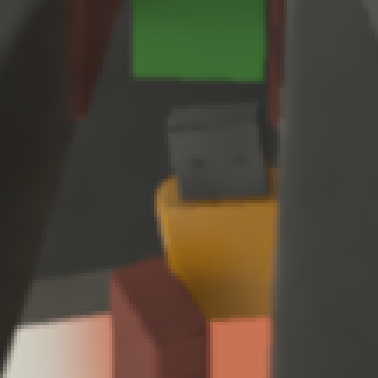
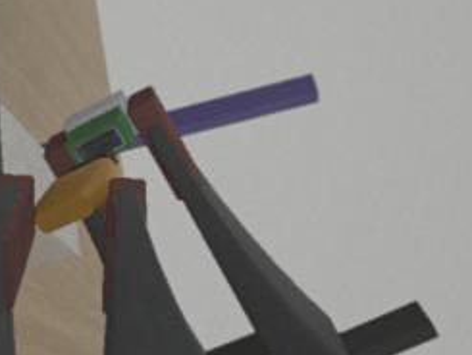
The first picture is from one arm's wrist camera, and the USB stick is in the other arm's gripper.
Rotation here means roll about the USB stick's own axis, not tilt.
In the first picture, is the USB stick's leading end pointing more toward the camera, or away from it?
toward
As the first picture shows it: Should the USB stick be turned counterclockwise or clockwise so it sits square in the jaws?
counterclockwise
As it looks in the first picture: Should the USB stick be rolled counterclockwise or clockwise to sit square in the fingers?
counterclockwise
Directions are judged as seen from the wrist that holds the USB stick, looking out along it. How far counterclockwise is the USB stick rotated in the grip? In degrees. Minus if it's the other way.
30
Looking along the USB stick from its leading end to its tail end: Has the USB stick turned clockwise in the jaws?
yes
